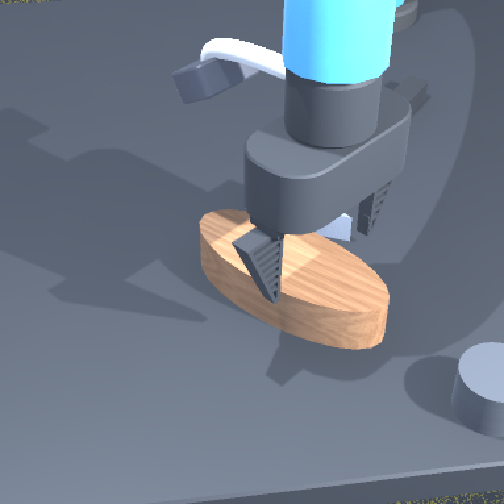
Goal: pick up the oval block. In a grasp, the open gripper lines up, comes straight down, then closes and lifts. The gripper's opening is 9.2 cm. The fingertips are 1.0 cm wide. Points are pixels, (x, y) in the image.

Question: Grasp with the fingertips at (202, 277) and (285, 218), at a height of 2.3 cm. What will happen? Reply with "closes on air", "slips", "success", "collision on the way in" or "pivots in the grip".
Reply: success
